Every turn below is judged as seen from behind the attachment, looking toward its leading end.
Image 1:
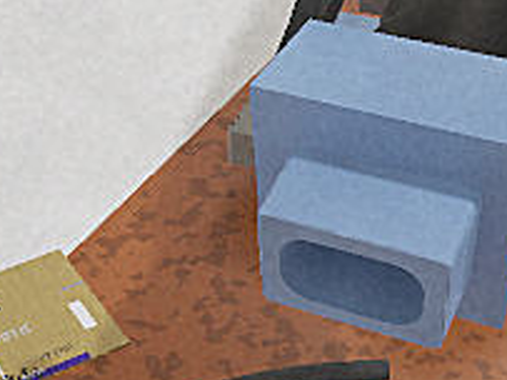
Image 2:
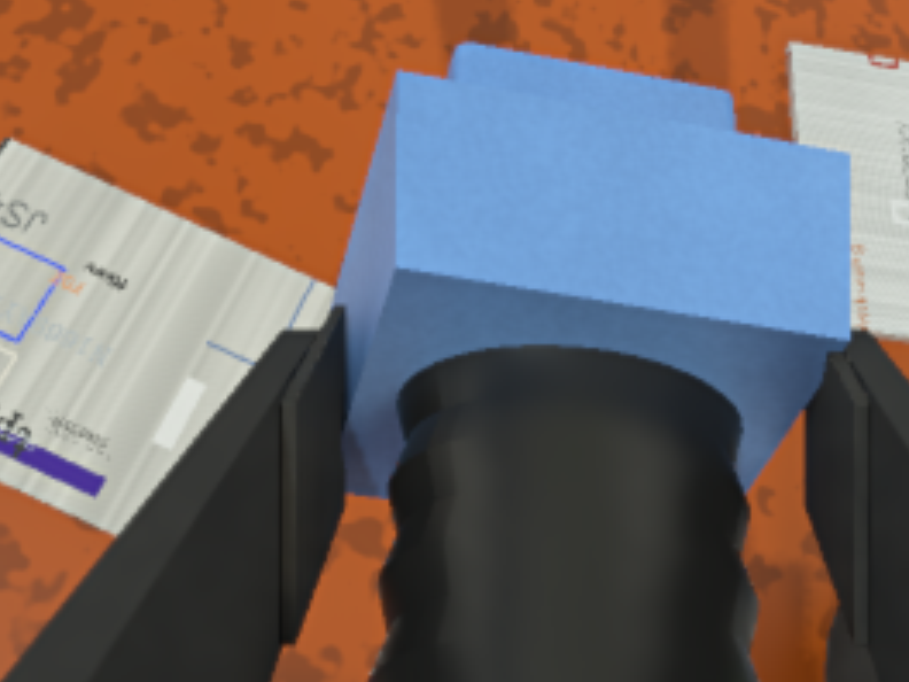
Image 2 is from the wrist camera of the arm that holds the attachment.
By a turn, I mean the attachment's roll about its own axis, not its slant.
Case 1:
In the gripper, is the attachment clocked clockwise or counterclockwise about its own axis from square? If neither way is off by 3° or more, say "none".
clockwise
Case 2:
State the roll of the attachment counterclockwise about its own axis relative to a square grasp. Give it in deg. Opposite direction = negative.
-15
